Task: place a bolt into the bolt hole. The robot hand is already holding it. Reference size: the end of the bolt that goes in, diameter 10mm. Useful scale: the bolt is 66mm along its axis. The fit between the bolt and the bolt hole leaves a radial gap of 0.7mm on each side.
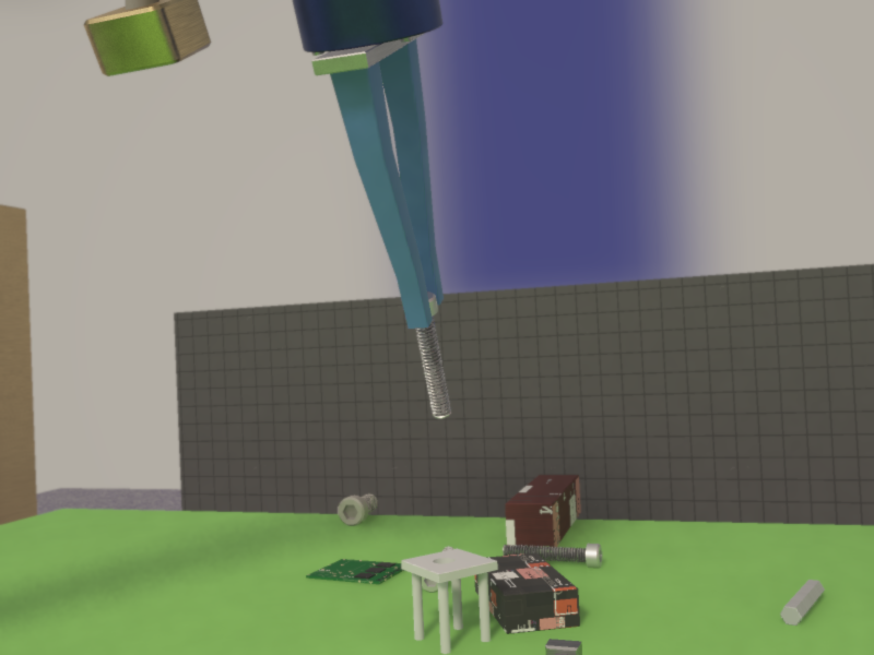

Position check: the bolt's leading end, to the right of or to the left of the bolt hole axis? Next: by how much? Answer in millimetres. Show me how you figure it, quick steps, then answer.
Tip at [442, 413], bolt hole at [443, 560]
Gap along the axis ≈ 75.2 mm
Pushed straight in, it lands at [449, 561]
Its miss has a component of 5.4 px right
Scale that way ≈ 1.96 px/mm
Offset = 5.4 / 1.96 = 2.8 mm
Final answer: Right, 2.8 mm

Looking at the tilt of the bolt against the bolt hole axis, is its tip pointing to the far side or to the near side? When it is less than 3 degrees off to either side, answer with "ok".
Far side
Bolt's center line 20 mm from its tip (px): [435, 379]
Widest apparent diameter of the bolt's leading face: 19 px
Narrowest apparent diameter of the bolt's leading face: 9 px
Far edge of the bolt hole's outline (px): [443, 557]
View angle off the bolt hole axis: 76 degrees
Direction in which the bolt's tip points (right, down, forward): [0.17, 0.89, 0.42]
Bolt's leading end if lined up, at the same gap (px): [436, 413]
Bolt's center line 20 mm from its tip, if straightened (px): [440, 374]
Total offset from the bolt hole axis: 3.0 mm
